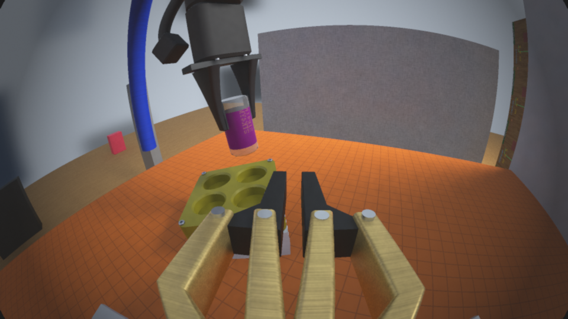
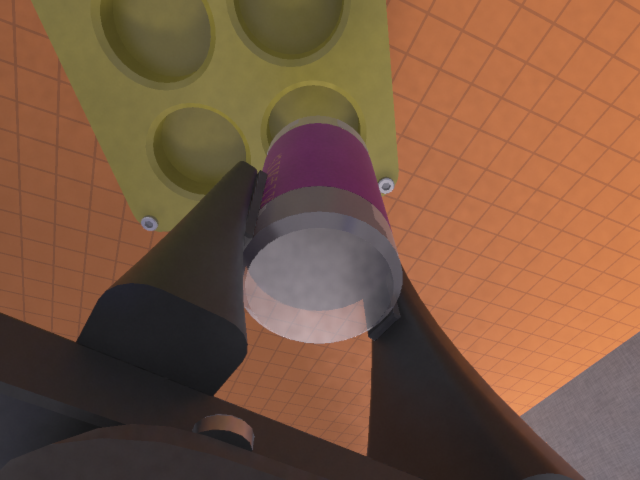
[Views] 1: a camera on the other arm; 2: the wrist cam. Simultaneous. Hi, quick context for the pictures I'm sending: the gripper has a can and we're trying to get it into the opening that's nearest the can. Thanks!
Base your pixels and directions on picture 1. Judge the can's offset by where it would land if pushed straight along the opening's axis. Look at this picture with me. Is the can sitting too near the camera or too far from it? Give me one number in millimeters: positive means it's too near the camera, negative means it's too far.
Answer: -1.5 mm
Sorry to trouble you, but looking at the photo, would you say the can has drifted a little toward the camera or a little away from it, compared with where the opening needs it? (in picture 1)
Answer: away
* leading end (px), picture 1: (244, 151)
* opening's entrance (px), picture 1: (250, 173)
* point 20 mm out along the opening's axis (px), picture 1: (246, 158)
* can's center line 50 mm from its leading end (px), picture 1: (233, 107)
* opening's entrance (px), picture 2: (313, 135)
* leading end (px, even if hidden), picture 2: (317, 165)
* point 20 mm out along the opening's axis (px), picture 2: (313, 156)
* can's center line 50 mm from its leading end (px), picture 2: (319, 261)
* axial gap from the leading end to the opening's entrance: 28.4 mm
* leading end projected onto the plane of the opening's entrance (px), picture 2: (317, 134)
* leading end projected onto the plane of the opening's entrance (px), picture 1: (250, 173)
